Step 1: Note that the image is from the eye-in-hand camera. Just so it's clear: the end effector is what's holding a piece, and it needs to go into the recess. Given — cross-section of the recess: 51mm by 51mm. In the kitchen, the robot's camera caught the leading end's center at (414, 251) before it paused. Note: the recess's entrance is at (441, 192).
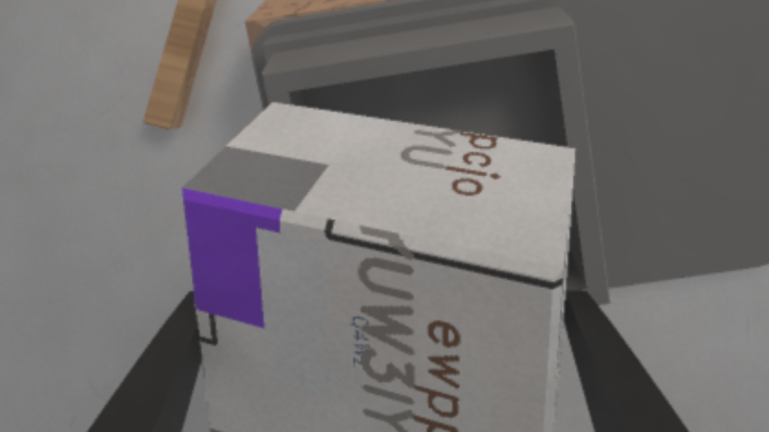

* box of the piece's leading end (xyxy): [281, 105, 568, 400]
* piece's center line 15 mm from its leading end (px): (386, 319)
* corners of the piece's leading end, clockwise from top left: (281, 105), (568, 150), (551, 400), (295, 330)
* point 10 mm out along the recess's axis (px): (445, 222)
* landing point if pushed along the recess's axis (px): (412, 196)
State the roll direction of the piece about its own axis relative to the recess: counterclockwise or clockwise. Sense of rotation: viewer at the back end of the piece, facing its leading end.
clockwise
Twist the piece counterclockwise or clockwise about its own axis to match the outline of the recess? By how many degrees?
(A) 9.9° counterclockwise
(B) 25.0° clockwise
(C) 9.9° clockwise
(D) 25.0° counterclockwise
A
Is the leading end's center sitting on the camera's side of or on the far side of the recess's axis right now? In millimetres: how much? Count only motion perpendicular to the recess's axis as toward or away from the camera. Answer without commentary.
0.3 mm to the far side
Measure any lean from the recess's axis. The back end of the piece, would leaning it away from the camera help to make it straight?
No
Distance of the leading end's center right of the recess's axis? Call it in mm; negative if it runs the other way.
-5.7
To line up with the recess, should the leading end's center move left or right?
right
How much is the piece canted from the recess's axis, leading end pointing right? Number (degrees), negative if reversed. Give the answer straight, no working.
18.0
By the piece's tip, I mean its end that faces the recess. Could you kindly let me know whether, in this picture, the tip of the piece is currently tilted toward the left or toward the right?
The tip is tilted toward the right.
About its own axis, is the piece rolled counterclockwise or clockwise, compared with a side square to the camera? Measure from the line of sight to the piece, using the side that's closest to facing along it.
counterclockwise
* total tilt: 18.4°
